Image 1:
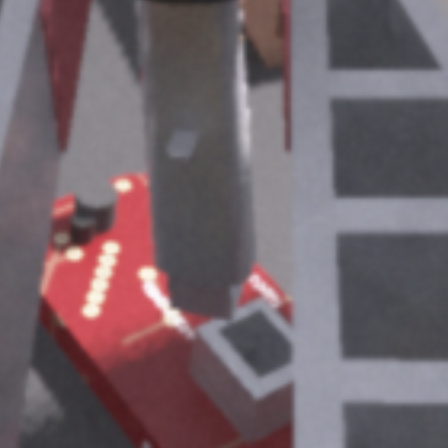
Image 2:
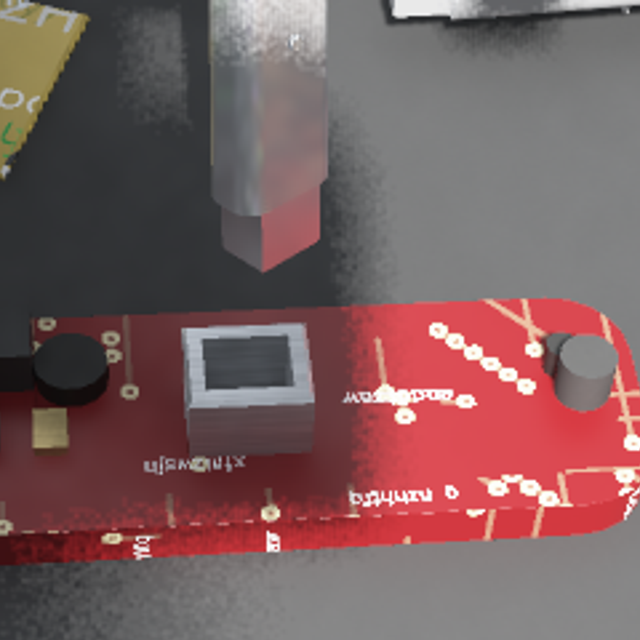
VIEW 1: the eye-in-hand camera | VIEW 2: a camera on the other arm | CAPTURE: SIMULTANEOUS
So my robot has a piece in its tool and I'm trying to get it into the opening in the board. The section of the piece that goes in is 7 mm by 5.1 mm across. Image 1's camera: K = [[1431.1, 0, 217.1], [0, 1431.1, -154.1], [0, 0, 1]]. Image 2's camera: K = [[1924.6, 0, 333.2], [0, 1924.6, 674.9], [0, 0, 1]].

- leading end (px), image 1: (207,297)
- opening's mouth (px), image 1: (260,343)
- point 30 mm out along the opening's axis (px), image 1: (293,129)
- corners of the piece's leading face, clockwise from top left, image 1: (182,272), (244,284), (232,323), (168,310)
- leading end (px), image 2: (271,245)
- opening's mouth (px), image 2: (247,362)
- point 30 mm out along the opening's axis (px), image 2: (251,101)
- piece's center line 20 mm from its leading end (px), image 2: (268,38)
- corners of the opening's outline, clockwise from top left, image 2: (201,338), (288,335), (294,386), (205,390)
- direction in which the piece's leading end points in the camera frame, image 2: [-0.02, 0.68, 0.74]
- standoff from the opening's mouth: 8.0 mm
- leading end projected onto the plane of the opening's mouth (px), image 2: (269,308)
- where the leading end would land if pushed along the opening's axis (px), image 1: (199,351)

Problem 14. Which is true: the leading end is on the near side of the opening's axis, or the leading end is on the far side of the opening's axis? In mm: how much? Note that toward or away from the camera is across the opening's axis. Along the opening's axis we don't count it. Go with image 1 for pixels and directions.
near side, 2.5 mm

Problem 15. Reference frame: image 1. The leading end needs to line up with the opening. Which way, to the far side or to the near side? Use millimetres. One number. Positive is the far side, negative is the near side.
2.5

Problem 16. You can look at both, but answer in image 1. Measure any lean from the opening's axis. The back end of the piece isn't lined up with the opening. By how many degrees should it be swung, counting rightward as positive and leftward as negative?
+7.0°

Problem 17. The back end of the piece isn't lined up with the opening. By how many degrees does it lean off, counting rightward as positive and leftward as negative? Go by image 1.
-7.0°

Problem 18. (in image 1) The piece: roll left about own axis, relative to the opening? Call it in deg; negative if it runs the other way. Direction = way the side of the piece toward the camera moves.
-39.1

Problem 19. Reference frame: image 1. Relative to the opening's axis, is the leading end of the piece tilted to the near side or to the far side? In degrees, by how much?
far side, 7.6 deg

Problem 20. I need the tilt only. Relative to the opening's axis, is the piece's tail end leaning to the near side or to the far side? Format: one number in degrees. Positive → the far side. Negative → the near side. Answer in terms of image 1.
-7.6

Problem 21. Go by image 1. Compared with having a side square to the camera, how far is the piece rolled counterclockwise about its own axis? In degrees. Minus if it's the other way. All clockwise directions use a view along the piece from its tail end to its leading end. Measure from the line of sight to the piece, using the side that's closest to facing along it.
-18.6
